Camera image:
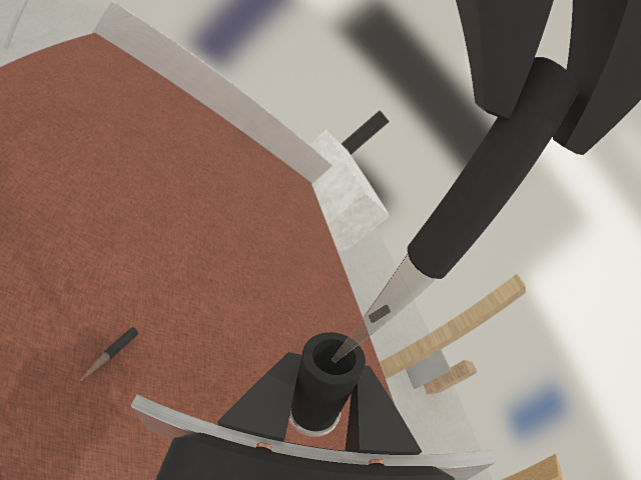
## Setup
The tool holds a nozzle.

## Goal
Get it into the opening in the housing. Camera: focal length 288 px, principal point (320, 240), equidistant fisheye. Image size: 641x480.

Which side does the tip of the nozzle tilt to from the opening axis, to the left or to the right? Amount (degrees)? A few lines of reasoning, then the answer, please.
Tip at (334, 360)
50 mm back along its center line: (419, 269)
If it were straight, that would be at (370, 250)
The difference has a component of 52.6 px to the right
At about 3.85 px/mm, that's 52.6 / 3.85 = 13.7 mm
Its back end leans asin(13.7 / 50) = 16° that way, so its tip points to the left
Final answer: Left, 16°

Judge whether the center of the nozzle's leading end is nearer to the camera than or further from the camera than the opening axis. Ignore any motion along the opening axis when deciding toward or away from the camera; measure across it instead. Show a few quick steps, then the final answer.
Tip at (334, 360), opening at (334, 356)
Gap along the axis ≈ 0.4 mm
Pushed straight in, it lands at (333, 360)
Its miss has a component of 4.3 px nearer to the camera
Scale that way ≈ 2.16 px/mm
Offset = 4.3 / 2.16 = 2.0 mm
Final answer: Nearer

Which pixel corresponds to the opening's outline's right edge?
(355, 363)

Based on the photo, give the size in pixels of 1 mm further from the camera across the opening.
2.1

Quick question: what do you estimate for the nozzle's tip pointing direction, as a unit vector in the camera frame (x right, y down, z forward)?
[-0.41, 0.73, 0.55]

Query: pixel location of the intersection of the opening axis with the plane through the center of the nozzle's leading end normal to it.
(334, 355)
